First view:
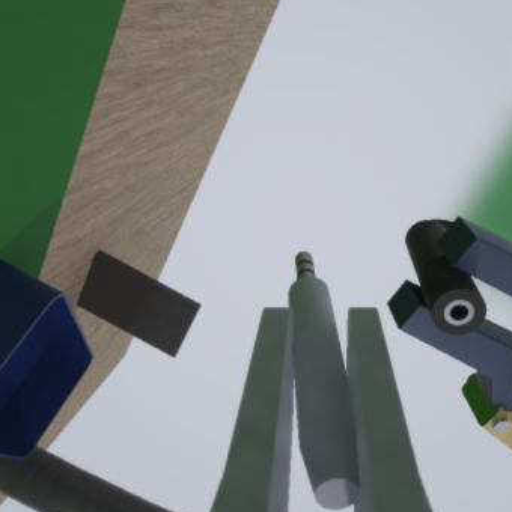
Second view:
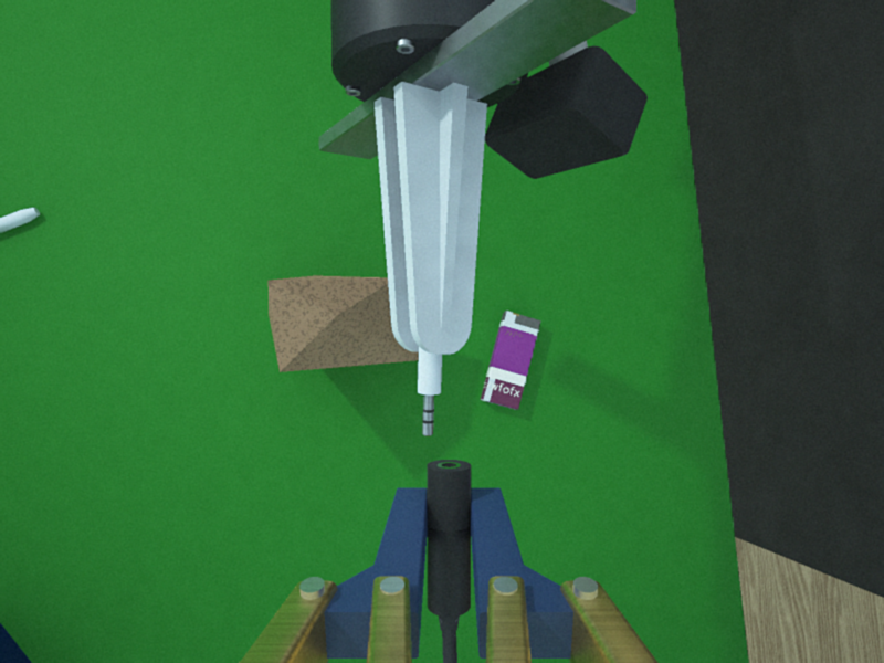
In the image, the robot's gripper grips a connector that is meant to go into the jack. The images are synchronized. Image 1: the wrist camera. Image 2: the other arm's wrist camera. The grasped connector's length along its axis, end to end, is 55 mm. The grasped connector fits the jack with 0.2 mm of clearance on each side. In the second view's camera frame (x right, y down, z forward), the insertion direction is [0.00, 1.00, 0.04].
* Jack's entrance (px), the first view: (459, 312)
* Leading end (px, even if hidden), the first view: (303, 257)
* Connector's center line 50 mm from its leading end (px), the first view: (332, 459)
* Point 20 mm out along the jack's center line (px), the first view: (487, 375)
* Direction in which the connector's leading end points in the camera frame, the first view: [-0.06, -0.41, 0.91]
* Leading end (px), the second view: (427, 435)
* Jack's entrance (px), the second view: (448, 465)
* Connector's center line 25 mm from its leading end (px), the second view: (430, 357)
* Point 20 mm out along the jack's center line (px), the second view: (448, 387)
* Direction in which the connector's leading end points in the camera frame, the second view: [-0.04, 0.99, 0.12]
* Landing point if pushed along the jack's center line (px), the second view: (427, 436)
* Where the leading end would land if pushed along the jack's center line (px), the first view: (303, 257)
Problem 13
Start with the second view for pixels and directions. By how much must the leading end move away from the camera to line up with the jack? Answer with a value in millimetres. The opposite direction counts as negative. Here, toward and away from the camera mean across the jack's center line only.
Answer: -34.1
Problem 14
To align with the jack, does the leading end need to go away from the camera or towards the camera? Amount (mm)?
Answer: Towards, 34.1 mm
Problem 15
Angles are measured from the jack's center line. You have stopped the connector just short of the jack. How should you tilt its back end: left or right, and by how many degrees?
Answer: Left, 2°
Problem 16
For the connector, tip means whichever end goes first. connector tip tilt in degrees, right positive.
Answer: -2
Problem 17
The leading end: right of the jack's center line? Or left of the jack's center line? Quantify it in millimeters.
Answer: Left, 6.0 mm
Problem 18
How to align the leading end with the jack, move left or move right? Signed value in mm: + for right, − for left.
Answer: 6.0
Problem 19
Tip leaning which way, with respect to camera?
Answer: Away from the camera.
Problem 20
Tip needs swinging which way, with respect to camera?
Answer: Toward the camera.
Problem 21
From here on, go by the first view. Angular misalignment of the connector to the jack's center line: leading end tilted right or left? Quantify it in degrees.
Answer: Left, 5°
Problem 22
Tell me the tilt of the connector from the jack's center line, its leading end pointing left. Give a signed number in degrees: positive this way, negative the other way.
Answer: 5
